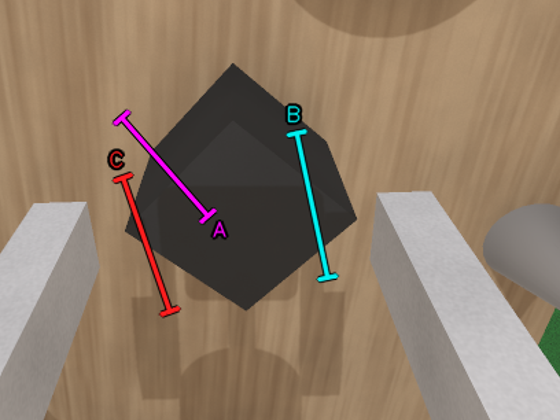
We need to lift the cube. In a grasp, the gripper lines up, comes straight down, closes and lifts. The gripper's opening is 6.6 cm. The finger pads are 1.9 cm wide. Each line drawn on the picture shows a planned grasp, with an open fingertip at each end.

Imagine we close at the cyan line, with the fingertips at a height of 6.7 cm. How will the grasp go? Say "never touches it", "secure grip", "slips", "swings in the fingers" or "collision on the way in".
never touches it
